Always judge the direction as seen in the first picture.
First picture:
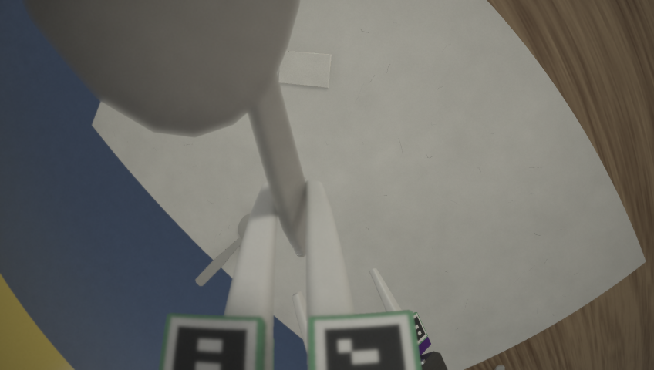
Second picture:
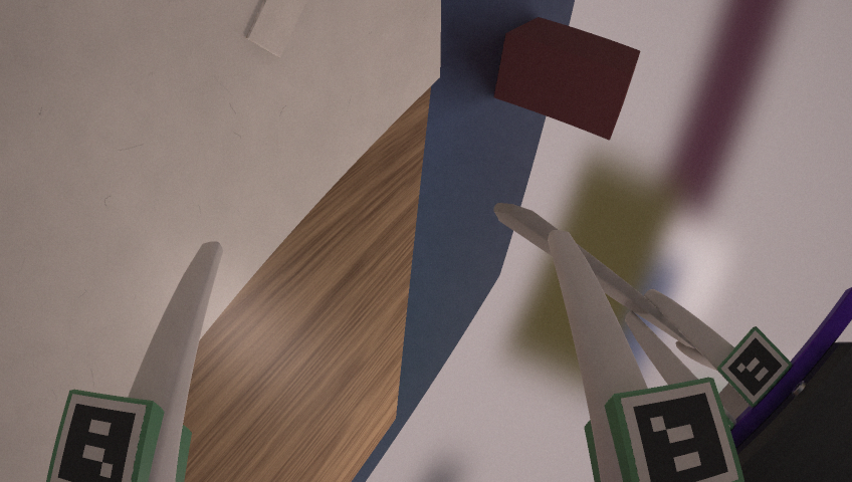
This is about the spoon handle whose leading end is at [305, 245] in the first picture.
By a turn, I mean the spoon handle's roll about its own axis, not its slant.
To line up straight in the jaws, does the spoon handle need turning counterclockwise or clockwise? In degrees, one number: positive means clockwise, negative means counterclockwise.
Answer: -25
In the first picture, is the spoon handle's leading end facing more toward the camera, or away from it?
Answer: away
